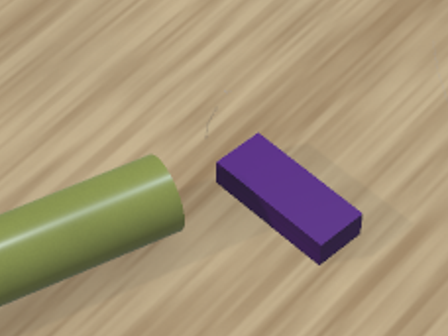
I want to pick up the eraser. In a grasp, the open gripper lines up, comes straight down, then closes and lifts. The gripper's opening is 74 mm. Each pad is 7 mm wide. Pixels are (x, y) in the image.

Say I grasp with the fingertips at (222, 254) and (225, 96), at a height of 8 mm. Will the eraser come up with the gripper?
No.
